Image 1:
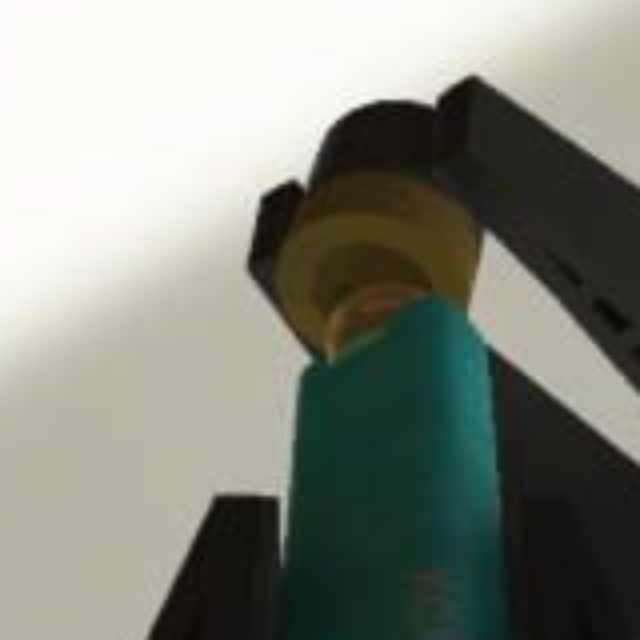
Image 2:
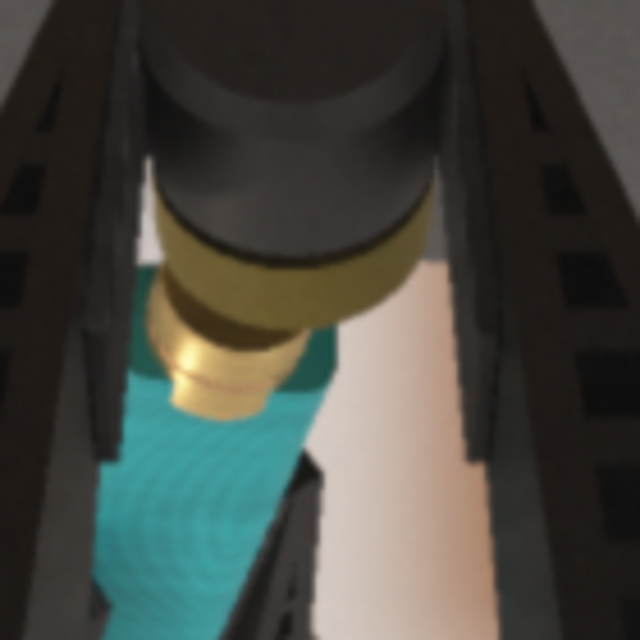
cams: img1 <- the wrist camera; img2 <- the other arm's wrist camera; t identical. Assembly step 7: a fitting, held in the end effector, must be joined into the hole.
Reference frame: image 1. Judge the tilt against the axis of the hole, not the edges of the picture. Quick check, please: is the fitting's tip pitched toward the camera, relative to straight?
No
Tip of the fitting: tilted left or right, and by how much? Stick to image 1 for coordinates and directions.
Left by 8°
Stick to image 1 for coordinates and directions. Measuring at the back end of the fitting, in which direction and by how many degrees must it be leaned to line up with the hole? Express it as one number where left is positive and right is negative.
+8°
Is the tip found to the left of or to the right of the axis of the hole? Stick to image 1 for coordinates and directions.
right
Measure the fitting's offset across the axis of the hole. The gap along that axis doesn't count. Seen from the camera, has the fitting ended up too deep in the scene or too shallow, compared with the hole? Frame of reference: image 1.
Too shallow
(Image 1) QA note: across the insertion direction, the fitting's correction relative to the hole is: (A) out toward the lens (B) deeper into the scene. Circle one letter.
B
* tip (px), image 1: x=391, y=334
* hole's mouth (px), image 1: x=371, y=293
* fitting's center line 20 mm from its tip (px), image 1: x=391, y=448
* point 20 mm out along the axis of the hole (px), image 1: x=335, y=417
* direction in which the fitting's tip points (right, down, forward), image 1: [0.01, -0.55, 0.84]
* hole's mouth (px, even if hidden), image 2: x=292, y=210
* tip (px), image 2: x=240, y=283
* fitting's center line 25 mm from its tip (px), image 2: x=183, y=440
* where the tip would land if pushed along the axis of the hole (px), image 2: x=238, y=217
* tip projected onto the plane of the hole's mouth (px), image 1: x=405, y=282
